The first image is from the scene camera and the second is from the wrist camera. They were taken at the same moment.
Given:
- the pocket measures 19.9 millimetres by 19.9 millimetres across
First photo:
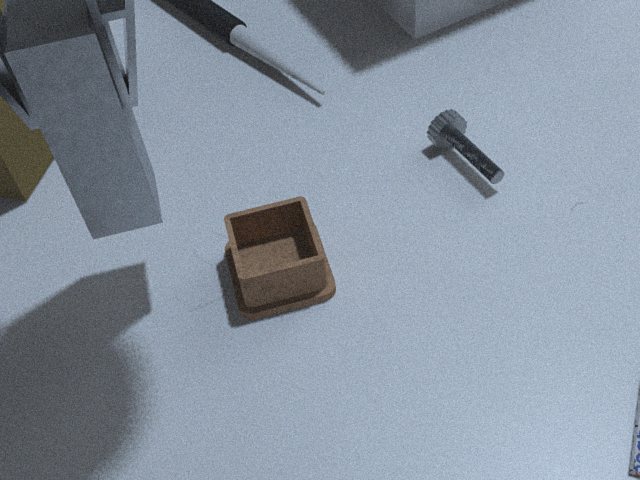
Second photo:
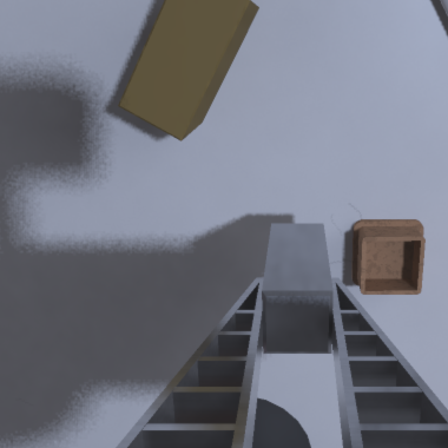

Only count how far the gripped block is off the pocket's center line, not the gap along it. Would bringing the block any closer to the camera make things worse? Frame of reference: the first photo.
No
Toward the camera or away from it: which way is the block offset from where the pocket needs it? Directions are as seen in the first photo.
Away
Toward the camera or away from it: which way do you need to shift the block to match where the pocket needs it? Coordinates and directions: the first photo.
Toward
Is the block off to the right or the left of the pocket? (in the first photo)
It's off to the left.
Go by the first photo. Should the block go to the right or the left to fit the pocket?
It should go to the right.
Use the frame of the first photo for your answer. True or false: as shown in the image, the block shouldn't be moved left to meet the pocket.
True
